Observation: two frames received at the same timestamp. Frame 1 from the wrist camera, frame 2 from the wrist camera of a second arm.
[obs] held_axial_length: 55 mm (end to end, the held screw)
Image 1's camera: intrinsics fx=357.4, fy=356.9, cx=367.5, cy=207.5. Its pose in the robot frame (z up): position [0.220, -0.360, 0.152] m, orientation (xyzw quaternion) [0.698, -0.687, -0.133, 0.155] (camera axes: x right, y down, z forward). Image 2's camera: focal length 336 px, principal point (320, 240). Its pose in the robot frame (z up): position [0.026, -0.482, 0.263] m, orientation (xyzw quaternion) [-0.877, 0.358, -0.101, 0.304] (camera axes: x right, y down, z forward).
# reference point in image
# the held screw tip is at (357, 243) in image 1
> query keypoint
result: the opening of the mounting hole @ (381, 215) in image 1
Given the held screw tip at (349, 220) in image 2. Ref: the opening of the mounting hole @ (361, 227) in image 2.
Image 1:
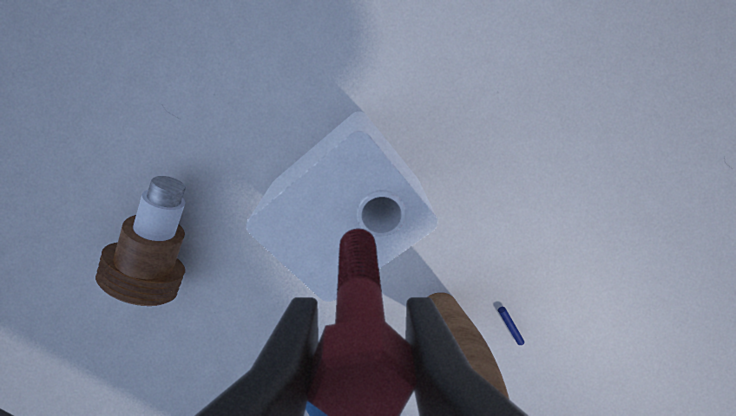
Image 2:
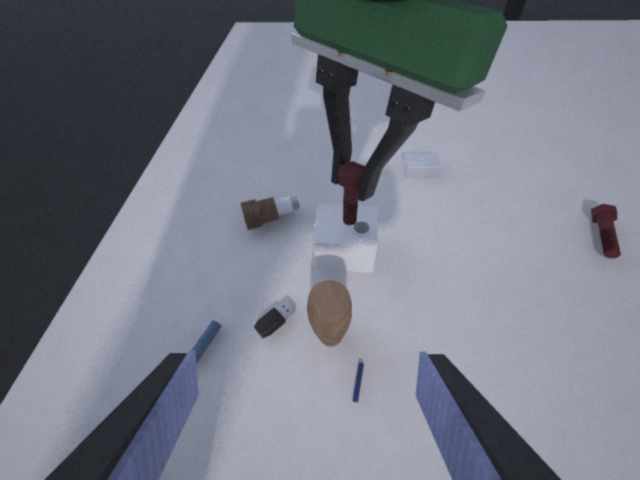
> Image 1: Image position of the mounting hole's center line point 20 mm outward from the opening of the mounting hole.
(385, 244)
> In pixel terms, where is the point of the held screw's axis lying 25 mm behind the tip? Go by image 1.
(359, 292)
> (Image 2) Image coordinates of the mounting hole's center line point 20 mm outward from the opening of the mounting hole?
(363, 211)
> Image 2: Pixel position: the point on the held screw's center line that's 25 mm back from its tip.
(350, 199)
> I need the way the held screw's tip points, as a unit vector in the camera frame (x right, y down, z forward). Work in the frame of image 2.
[0.04, 0.59, 0.81]
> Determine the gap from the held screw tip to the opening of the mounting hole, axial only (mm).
8.1
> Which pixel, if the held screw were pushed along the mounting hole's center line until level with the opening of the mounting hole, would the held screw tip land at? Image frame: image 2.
(349, 226)
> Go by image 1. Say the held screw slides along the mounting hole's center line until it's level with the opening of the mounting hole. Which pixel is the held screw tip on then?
(357, 232)
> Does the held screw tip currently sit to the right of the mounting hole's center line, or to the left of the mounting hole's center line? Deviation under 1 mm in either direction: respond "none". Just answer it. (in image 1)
Left
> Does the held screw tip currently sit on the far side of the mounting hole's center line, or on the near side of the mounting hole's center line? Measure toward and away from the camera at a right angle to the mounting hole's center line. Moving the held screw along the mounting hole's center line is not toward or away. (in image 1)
Far side
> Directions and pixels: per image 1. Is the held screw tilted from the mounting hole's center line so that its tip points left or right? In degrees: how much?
1° left
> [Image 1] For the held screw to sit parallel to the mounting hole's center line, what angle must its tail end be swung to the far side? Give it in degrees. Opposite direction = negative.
-1
